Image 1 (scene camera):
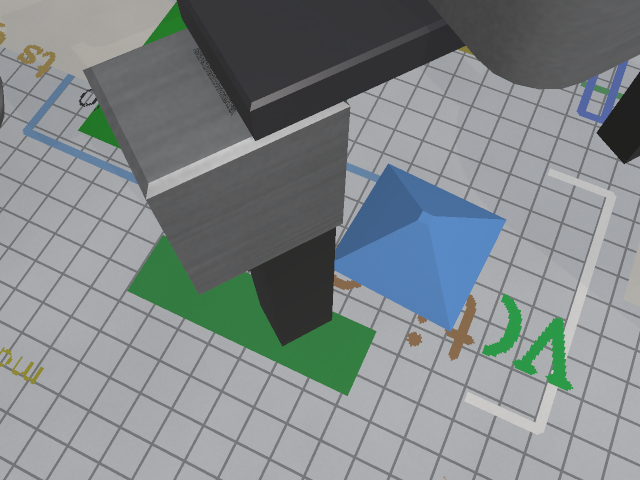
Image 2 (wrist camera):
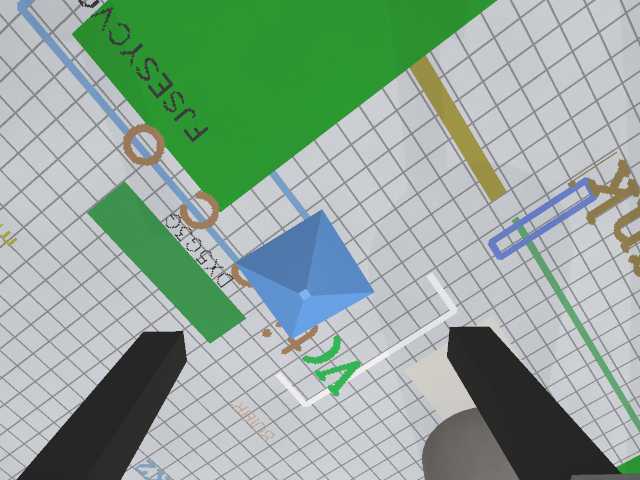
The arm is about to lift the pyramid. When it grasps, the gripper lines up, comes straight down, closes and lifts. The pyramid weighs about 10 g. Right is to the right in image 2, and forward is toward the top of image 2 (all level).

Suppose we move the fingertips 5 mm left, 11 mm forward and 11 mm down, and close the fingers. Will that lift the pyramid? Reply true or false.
false
